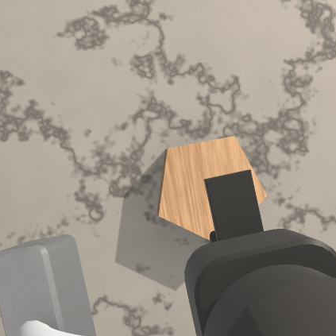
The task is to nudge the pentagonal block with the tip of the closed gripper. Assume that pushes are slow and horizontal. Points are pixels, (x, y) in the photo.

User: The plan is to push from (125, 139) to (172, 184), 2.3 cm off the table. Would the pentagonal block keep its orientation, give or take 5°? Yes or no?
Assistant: No
